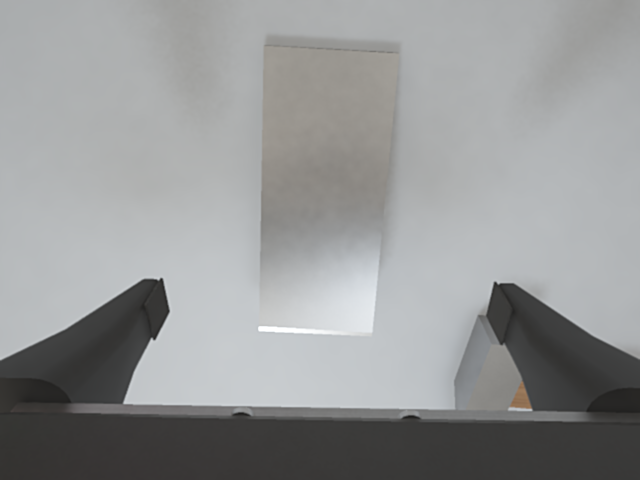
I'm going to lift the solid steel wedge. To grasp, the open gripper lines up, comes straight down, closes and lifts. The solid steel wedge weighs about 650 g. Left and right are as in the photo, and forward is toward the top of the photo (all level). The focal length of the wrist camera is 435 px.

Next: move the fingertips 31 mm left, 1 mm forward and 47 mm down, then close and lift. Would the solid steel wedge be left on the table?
No
